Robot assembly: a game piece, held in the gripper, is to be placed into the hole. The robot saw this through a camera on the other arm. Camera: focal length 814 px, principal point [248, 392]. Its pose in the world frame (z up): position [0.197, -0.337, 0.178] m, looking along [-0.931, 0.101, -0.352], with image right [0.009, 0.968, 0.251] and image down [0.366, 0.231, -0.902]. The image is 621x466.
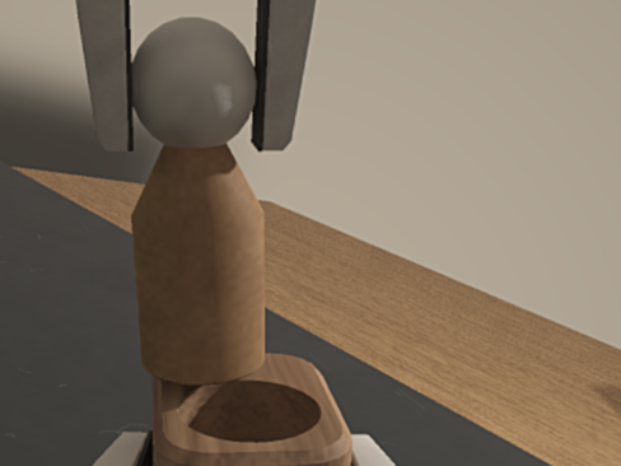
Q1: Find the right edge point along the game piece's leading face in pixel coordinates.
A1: [261, 360]

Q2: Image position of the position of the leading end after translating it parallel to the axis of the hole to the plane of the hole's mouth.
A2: [203, 380]

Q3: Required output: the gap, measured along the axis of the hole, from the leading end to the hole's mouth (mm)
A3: 3.5 mm

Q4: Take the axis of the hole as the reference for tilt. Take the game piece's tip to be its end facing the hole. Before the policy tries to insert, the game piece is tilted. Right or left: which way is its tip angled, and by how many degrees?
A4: Right, 2 degrees

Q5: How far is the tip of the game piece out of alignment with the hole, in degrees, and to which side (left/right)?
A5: 2 degrees, right

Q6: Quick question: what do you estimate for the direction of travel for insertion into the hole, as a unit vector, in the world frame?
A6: [-0.05, 0.23, -0.97]

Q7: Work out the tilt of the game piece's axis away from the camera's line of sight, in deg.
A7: 67°

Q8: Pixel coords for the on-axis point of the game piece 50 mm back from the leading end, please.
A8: [191, 39]

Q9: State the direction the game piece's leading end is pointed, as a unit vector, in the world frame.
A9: [-0.06, 0.26, -0.96]

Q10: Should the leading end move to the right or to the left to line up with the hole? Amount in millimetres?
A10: right, 7.7 mm

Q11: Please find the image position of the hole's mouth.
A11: [249, 408]

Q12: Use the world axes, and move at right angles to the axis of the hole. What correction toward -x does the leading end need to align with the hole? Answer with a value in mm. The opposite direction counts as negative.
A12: -11.0

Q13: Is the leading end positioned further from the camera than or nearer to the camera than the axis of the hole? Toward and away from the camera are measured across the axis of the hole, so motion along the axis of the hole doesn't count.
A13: further

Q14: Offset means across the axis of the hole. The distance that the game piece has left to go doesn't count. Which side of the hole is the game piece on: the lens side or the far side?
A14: the far side

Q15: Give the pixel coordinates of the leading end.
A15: [203, 361]

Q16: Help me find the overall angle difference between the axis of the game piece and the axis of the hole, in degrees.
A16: 2°
